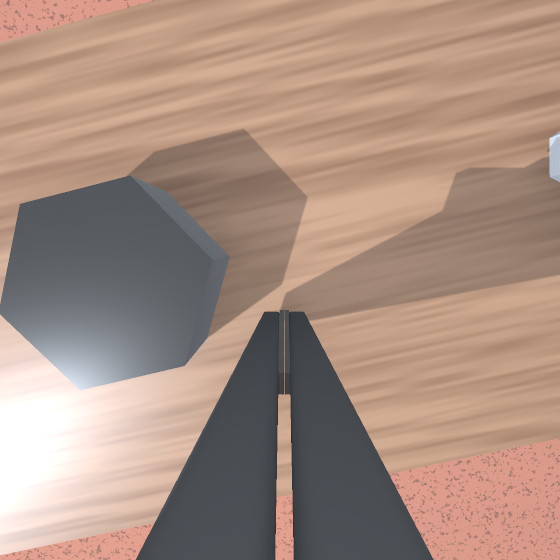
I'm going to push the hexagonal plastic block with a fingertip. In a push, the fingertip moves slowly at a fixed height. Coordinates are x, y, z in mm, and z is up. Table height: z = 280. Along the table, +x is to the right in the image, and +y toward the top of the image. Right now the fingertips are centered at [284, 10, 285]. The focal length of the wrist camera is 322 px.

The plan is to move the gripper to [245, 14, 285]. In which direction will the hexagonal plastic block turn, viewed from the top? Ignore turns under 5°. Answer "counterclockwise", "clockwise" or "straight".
clockwise

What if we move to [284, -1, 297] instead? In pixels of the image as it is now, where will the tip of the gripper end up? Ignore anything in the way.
[284, 354]

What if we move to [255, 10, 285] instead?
[210, 319]

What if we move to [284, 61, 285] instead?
[284, 187]

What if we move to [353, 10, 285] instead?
[458, 320]
